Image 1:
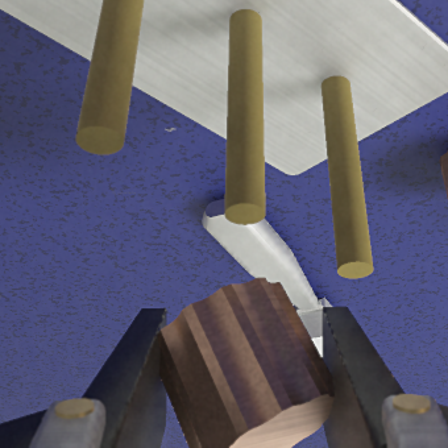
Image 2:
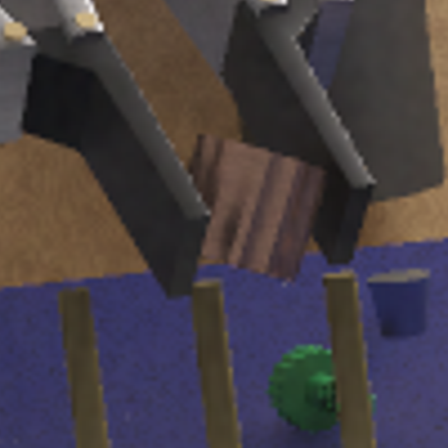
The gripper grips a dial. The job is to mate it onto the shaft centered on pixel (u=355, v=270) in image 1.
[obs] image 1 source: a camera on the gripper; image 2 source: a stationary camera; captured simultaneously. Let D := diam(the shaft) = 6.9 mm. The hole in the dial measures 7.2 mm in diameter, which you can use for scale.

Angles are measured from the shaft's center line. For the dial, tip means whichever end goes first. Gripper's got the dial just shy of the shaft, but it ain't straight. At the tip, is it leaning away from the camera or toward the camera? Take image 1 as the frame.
Toward
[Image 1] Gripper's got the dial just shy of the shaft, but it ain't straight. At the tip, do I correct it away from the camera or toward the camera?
Away
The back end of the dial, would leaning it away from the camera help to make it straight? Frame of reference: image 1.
No
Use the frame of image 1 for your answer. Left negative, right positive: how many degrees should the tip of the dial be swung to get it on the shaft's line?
26°
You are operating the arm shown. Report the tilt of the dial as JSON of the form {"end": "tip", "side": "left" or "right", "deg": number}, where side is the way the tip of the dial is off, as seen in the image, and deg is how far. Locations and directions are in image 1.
{"end": "tip", "side": "left", "deg": 26}
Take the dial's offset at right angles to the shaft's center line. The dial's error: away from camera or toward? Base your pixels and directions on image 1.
Away from the camera.
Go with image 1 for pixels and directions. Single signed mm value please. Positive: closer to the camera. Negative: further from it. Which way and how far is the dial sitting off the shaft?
-3.5
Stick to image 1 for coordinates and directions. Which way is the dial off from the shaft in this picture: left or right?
left
